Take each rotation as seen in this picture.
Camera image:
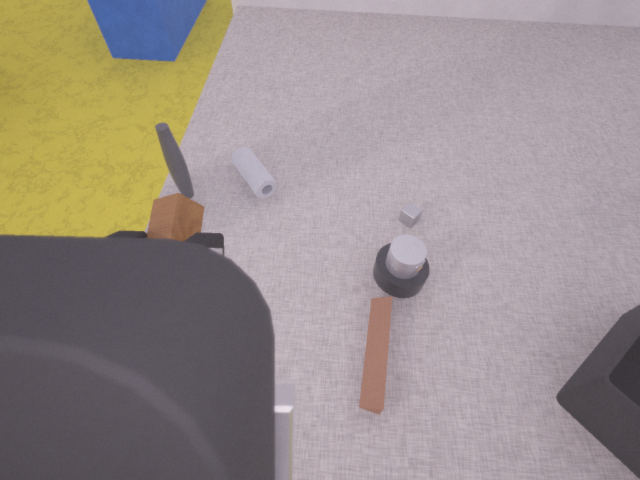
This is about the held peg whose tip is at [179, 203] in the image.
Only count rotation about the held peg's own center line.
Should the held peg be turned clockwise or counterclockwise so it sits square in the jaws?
clockwise

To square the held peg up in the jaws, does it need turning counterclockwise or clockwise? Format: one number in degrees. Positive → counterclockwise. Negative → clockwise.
-29.1
